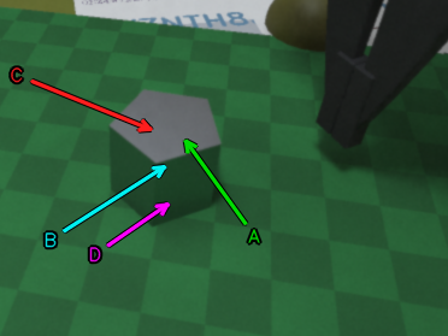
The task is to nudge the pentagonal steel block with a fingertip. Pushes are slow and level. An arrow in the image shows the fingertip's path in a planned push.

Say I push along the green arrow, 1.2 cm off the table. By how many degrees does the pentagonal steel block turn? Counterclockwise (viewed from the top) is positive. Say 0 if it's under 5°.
64
